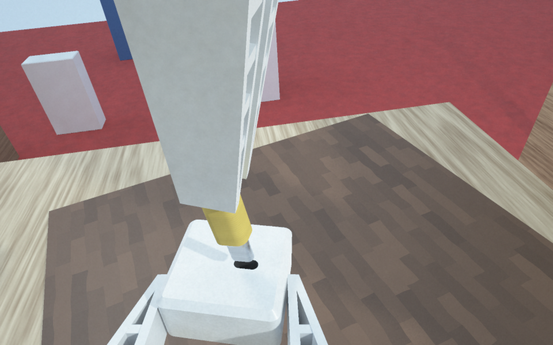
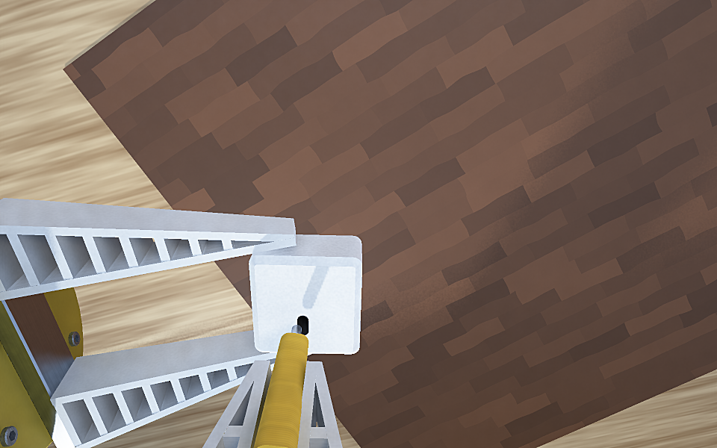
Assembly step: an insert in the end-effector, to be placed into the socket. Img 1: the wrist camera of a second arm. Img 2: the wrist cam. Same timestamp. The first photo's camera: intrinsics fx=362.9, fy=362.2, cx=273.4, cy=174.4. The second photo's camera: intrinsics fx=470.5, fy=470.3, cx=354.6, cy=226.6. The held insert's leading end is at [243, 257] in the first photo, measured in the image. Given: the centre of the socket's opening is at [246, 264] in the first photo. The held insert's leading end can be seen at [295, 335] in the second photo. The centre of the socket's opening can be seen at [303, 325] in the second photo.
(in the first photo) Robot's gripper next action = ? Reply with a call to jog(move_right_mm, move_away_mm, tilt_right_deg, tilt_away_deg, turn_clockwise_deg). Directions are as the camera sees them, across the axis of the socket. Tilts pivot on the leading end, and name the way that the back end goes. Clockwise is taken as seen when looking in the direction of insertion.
jog(0.5, 1.4, 11, -6, -8)
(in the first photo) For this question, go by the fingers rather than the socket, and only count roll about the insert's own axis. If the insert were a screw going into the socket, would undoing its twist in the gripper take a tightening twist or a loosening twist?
It would take a loosening twist of 8 degrees.
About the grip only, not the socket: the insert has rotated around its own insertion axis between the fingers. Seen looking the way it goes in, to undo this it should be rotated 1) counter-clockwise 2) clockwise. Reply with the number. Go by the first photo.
1
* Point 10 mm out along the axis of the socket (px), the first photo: [243, 239]
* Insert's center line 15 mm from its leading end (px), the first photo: [226, 214]
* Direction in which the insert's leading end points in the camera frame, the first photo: [0.22, 0.80, 0.56]
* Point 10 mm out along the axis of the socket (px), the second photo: [299, 347]
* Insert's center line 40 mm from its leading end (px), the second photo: [280, 423]
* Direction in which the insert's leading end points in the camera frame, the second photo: [-0.05, -0.19, 0.98]
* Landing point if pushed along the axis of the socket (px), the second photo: [297, 325]
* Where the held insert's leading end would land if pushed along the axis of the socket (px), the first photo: [244, 268]
